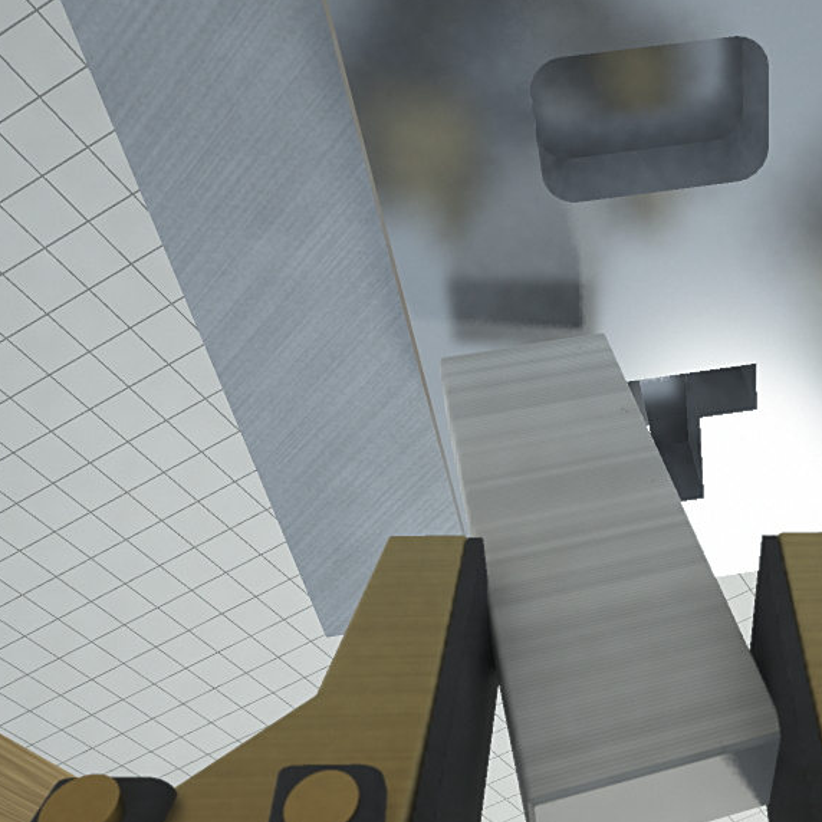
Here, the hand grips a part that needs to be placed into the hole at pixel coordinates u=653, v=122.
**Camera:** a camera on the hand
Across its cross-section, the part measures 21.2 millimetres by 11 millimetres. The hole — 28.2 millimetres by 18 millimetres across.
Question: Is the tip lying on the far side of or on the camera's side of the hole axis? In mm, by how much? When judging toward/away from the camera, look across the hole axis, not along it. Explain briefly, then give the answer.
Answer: Tip at [525, 377], hole at [653, 122]
Gap along the axis ≈ 8.0 mm
Pushed straight in, it lands at [523, 344]
Its miss has a component of 194.1 px away from the camera
Scale that way ≈ 7.02 px/mm
Offset = 194.1 / 7.02 = 27.6 mm
Answer: Far side, 27.6 mm
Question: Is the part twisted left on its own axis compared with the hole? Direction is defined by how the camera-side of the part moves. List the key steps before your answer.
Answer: Across its tip, its midline runs from [446, 390] to [601, 365]
Matched to the hole, that would run from [447, 396] to [601, 360]
So it's rolled about 5° right
Answer: No
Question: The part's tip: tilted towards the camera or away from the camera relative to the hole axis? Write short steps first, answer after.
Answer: If it were straight, the part would be seen about 35° from end-on
It's seen about 38° from end-on
Its rear end leans 38 - 35 = 3° away from the camera, so its tip points towards the camera
Answer: Towards
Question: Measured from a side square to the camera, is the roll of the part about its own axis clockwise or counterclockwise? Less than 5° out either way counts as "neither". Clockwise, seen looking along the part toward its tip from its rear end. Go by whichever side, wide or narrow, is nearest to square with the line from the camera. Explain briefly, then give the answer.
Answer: Across its tip, its midline runs from [446, 390] to [601, 365]
Square to the camera, that would run from [449, 401] to [600, 354]
So it's rolled about 11° clockwise
Answer: Clockwise
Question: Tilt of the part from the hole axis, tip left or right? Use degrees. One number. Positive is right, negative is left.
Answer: -8
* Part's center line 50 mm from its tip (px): [632, 714]
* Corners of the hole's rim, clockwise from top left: [525, 61], [768, 32], [768, 177], [546, 206]
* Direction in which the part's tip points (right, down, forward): [-0.28, -0.58, 0.77]
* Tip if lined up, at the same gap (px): [663, 147]
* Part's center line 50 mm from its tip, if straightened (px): [544, 715]
